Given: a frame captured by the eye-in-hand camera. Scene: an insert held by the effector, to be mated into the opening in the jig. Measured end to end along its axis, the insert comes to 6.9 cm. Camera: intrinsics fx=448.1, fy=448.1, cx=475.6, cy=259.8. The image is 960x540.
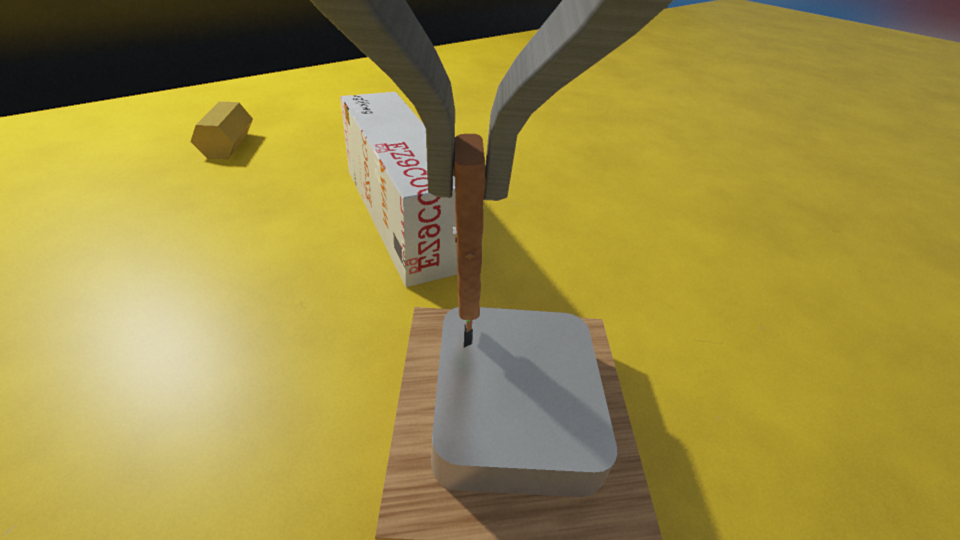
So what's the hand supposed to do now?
Tilt the insert's back end 3° right and 13° to the far side, pivoting on its tip. Roll it 5° clockwise, as seen from its back end. Move the insert 2.4 mm to the near side. Then push it straight in.
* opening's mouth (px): (468, 336)
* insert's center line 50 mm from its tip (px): (469, 213)
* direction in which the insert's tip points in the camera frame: [-0.01, 0.61, 0.80]
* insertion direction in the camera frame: [-0.08, 0.77, 0.64]
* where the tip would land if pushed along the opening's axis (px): (467, 330)
